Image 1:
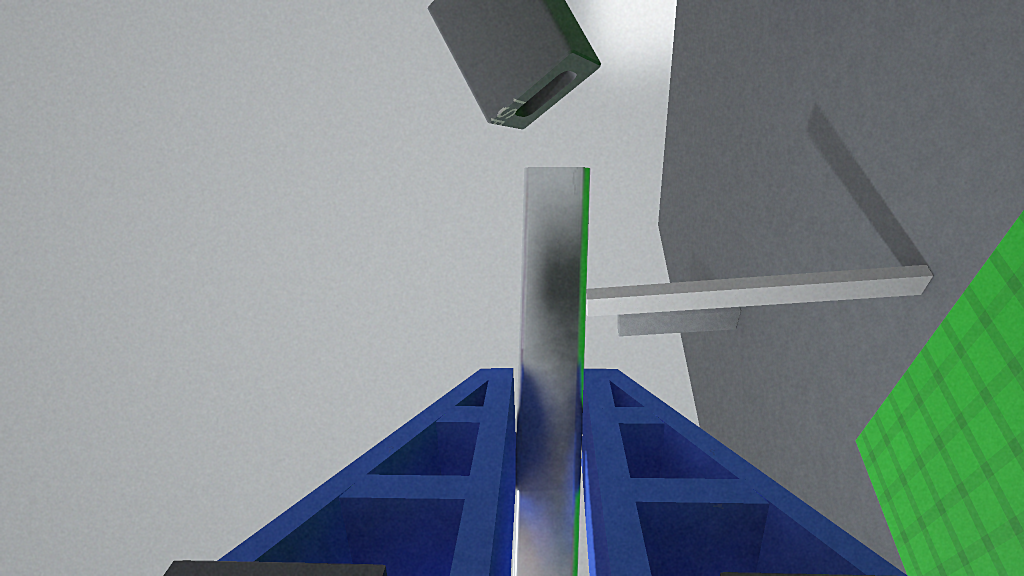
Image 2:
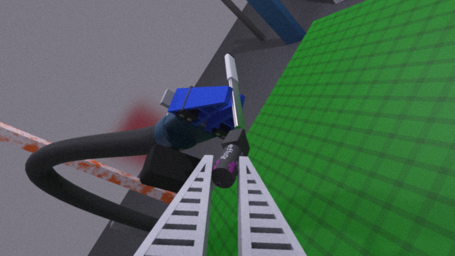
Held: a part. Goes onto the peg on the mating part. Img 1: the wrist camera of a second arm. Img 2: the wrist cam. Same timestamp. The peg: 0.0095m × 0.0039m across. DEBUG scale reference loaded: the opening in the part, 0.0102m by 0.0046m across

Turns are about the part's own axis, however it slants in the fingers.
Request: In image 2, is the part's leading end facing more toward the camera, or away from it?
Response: Away
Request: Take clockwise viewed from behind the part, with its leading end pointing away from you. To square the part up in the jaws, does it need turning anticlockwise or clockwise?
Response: Clockwise
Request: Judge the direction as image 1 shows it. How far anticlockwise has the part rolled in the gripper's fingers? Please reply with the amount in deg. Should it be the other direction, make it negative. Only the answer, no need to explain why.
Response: -21.0
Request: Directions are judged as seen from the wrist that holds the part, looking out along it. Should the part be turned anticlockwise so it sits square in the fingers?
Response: No
